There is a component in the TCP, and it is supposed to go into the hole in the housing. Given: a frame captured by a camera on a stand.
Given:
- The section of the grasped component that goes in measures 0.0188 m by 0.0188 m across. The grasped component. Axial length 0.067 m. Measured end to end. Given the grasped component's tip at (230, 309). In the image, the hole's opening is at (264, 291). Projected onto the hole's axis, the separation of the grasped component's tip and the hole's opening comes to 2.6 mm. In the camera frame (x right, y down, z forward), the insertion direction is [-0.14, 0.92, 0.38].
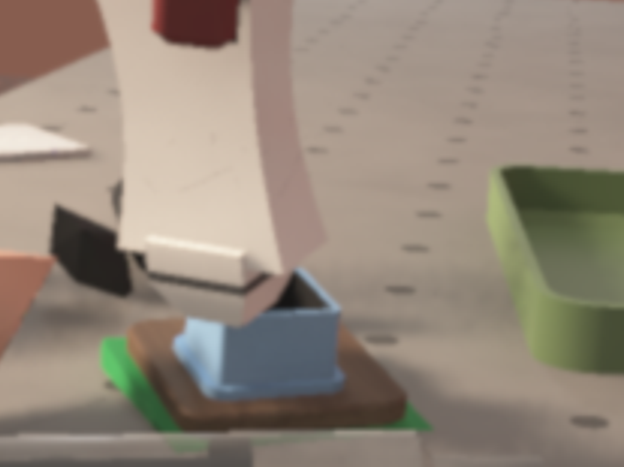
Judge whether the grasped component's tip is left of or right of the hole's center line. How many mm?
Left, 5.7 mm
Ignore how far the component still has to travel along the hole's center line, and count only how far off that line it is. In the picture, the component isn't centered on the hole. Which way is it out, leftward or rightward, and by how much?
Leftward, 5.7 mm
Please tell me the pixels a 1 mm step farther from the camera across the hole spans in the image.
1.9
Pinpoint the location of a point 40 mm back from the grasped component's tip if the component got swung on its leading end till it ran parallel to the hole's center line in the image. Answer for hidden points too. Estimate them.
(246, 87)
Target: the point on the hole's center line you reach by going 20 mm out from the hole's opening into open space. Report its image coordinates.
(272, 188)
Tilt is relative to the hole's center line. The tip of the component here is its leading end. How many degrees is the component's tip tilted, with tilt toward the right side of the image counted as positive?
9°
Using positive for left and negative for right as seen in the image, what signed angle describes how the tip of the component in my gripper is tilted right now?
-9°
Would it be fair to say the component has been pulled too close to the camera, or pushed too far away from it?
pulled
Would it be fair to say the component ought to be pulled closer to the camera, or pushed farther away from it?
pushed
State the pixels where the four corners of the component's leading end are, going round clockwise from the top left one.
(185, 317), (220, 292), (275, 301), (241, 327)
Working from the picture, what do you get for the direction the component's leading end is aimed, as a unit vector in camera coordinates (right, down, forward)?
[0.02, 0.89, 0.45]
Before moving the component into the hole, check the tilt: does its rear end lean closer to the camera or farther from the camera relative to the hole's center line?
Closer
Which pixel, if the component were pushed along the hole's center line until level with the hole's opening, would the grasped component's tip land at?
(229, 323)
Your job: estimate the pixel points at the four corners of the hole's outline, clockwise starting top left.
(198, 275), (296, 270), (331, 308), (229, 313)
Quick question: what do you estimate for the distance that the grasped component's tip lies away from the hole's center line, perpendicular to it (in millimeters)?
17.7 mm
